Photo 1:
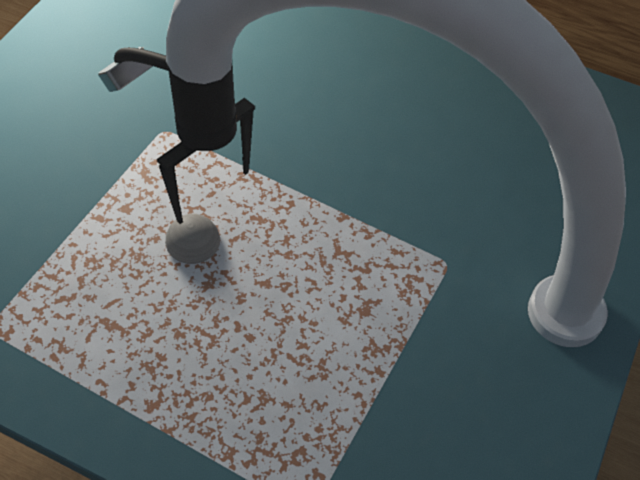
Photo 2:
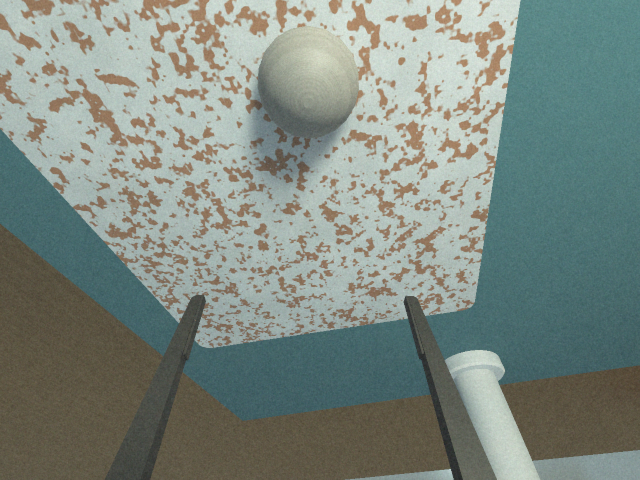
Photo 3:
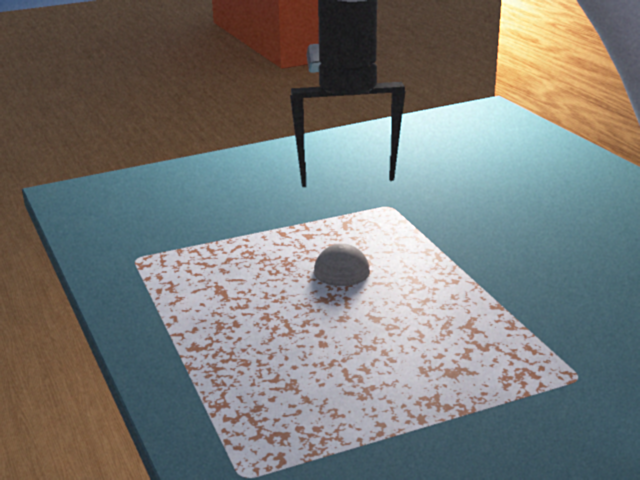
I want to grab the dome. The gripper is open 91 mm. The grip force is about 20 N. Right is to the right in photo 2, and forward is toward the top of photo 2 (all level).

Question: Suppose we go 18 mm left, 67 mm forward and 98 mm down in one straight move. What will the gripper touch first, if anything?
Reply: Nothing
